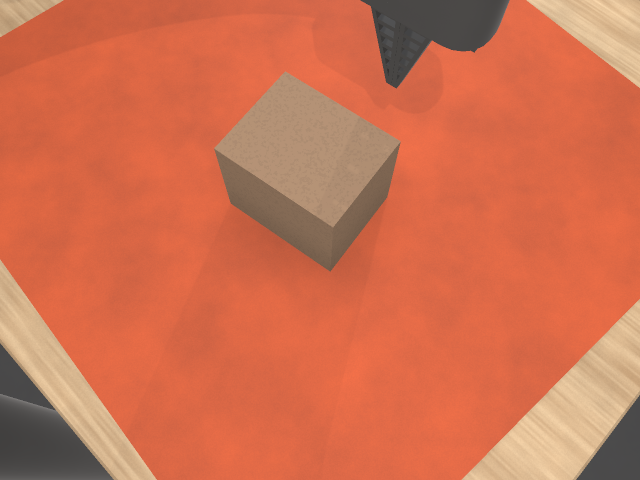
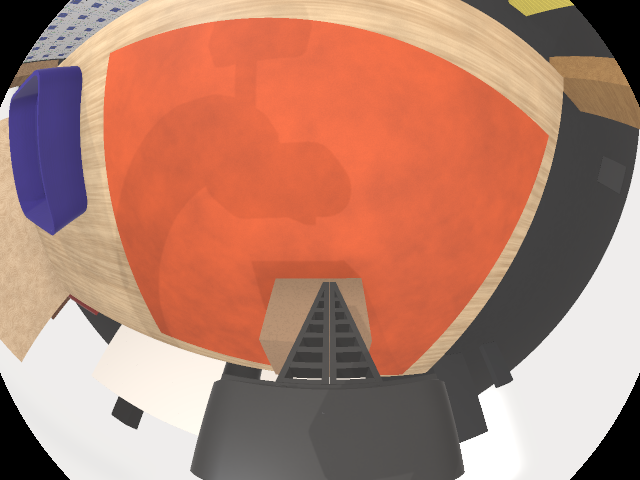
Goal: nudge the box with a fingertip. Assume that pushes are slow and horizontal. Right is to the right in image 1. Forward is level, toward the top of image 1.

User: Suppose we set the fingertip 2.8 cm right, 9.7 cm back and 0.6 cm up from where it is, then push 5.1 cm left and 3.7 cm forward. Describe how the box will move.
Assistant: It slides, and turns counterclockwise by about 5° (seen from above).
